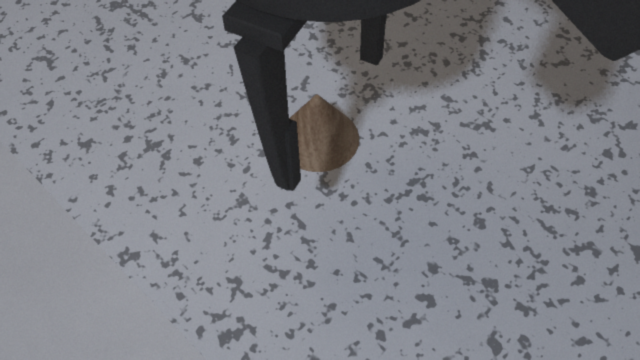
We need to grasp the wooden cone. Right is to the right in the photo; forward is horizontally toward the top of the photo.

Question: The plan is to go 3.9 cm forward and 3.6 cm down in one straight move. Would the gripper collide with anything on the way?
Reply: No.
